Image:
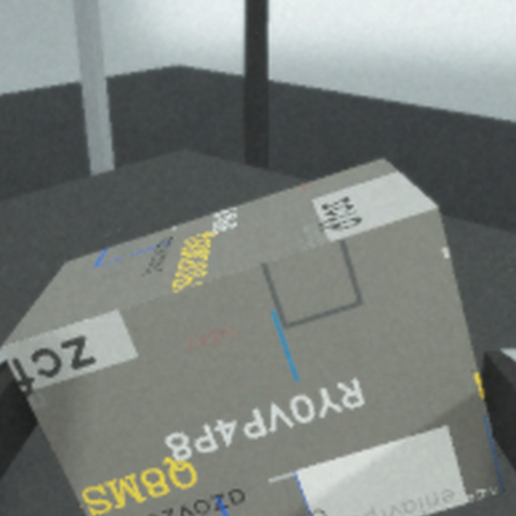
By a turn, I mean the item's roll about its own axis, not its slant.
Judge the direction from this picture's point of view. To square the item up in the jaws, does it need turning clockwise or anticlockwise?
clockwise

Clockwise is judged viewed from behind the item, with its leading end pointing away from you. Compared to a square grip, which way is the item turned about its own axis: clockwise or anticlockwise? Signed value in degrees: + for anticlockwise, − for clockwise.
18

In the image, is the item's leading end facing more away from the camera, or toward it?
away

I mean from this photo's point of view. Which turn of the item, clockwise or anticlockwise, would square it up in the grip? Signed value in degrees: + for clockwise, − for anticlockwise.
18
